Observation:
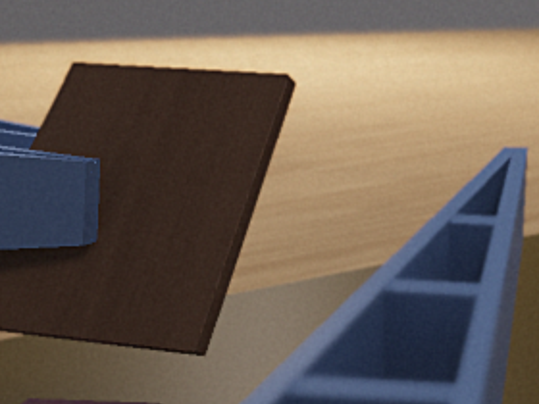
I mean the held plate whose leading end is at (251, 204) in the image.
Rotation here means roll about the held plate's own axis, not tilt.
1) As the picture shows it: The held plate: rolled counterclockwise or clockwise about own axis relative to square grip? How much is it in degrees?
clockwise, 30°

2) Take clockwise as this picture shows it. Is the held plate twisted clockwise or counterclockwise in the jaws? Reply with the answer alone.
clockwise
